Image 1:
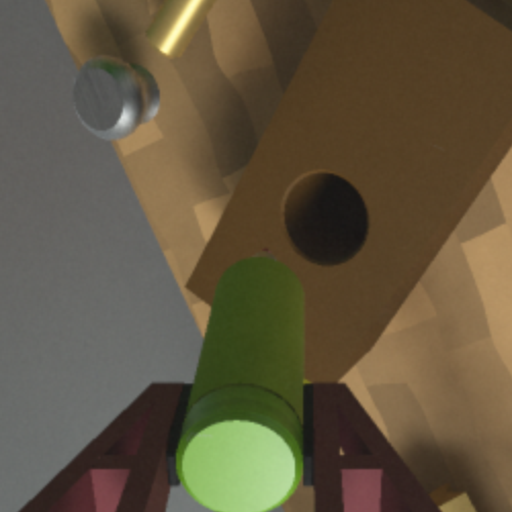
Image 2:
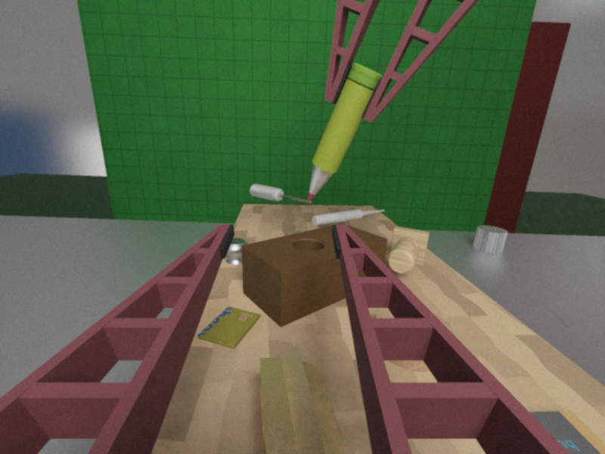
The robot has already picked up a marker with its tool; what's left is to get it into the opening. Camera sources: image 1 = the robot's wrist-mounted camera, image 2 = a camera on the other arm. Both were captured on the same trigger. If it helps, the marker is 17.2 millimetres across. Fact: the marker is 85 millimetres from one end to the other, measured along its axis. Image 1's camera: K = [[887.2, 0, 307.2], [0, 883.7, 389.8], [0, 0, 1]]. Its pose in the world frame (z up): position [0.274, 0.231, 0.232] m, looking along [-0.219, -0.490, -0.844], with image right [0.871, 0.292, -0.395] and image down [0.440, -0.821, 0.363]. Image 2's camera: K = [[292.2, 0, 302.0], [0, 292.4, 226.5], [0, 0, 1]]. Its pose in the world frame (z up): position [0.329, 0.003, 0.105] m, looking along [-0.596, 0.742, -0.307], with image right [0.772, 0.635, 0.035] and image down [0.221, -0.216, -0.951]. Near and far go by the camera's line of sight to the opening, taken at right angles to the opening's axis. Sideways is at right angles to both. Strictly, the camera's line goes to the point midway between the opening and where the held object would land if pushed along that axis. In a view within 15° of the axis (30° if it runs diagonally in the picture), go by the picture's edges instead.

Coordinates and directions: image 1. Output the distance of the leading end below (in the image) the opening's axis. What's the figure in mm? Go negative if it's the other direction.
0.4

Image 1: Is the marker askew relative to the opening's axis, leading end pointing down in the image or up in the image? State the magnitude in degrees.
Up, 16°

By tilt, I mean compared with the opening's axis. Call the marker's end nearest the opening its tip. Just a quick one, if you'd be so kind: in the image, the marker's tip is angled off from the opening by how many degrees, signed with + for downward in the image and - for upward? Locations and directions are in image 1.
-16°

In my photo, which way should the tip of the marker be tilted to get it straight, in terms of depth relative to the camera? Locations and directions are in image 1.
Toward the camera

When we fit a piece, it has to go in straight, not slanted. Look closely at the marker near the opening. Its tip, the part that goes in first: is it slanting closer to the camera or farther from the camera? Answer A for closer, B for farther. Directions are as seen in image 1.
B

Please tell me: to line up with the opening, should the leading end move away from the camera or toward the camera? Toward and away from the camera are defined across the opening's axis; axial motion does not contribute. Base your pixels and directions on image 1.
Toward

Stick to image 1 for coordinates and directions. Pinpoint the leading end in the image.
[265, 251]

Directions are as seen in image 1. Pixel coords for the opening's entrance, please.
[323, 218]

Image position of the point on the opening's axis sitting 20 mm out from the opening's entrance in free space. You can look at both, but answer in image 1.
[290, 236]

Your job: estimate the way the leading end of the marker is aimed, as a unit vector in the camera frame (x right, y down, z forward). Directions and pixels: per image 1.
[0.00, -0.48, 0.88]

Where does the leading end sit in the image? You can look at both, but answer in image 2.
[308, 200]

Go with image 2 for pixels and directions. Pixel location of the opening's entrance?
[308, 244]

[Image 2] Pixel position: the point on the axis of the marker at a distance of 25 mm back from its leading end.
[323, 168]

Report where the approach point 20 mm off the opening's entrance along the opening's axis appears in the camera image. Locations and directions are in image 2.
[309, 217]

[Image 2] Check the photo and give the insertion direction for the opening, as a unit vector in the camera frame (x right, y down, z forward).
[-0.04, 0.95, 0.31]

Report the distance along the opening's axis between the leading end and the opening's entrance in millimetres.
32.1 mm

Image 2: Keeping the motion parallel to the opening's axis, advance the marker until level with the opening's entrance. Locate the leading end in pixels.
[306, 244]

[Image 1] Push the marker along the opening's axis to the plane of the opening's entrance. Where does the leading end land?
[321, 222]

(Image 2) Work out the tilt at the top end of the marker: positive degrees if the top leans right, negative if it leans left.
+20°

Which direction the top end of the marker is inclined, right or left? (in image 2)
It is inclined to the right.
